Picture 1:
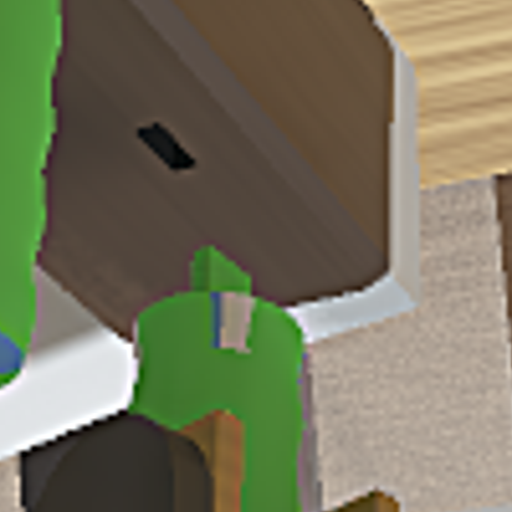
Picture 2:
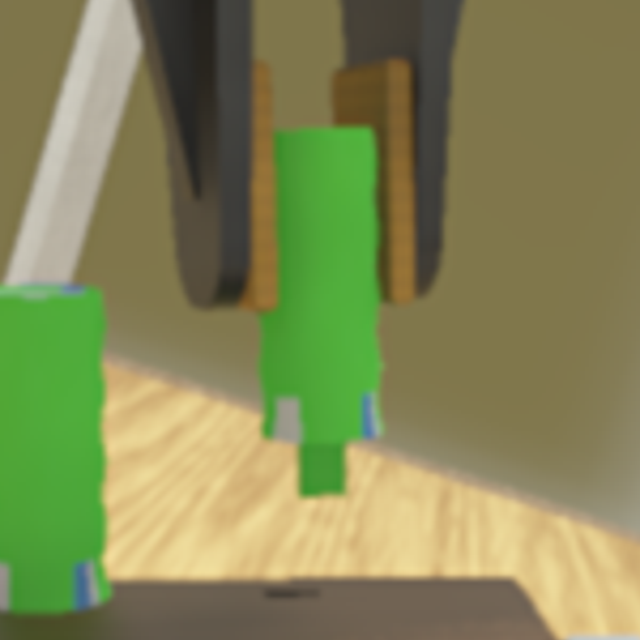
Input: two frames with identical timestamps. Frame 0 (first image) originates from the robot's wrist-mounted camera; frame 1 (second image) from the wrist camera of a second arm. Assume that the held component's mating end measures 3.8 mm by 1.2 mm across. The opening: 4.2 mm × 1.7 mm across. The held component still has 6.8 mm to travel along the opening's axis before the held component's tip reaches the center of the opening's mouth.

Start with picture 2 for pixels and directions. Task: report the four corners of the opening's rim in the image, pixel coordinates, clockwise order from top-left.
(263, 590), (320, 589), (321, 596), (263, 596)
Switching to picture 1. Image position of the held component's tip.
(222, 265)
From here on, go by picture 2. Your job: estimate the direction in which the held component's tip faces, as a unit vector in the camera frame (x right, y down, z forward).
[0.02, 0.99, 0.13]
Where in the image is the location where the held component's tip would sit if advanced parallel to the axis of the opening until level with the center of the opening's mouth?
(322, 583)
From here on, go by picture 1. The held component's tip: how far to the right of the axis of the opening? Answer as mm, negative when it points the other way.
3
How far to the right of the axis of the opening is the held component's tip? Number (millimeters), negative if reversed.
3
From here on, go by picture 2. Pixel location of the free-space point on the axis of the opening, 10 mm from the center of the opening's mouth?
(292, 461)
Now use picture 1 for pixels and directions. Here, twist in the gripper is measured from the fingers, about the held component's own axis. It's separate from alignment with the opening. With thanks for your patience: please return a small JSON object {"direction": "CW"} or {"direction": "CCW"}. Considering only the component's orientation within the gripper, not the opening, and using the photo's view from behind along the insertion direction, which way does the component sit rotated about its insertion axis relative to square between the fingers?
{"direction": "CW"}
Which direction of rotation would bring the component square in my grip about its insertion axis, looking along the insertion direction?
Counterclockwise
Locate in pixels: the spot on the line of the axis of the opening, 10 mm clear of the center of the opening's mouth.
(156, 305)
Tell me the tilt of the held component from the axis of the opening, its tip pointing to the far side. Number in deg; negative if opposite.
2
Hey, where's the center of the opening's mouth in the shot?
(166, 148)
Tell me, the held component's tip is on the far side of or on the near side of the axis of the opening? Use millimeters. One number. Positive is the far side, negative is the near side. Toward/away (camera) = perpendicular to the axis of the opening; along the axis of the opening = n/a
1
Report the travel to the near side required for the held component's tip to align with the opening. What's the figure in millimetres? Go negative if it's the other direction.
1
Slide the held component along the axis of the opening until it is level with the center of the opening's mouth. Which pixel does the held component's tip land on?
(228, 160)
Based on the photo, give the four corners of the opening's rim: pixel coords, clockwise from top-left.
(132, 130), (159, 122), (199, 165), (172, 172)
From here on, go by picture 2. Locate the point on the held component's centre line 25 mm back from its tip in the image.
(314, 161)
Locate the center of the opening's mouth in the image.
(292, 593)
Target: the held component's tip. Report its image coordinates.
(322, 496)
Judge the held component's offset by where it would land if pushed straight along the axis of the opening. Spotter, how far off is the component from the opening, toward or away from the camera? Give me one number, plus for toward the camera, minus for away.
-3 mm
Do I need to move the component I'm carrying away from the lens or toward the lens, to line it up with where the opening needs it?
I need to move it toward the lens.
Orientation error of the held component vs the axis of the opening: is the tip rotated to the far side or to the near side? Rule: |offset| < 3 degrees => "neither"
neither
